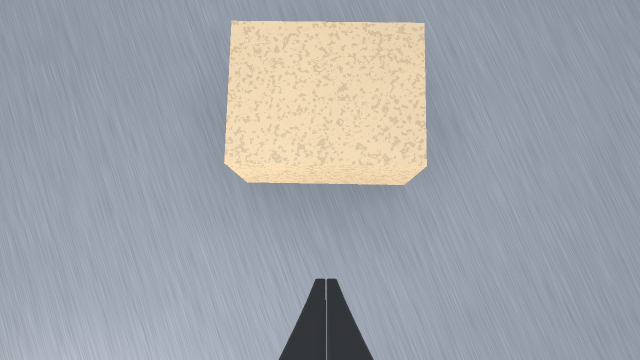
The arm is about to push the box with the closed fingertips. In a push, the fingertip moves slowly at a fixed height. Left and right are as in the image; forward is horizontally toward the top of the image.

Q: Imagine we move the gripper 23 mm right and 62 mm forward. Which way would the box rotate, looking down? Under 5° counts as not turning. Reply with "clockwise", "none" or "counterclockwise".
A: counterclockwise

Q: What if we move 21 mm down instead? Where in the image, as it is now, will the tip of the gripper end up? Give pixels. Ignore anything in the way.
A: (326, 285)

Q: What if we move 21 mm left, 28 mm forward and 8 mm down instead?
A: (267, 207)

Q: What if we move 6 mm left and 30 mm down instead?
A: (309, 283)

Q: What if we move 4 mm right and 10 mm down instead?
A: (336, 287)

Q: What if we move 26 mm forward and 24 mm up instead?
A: (325, 204)
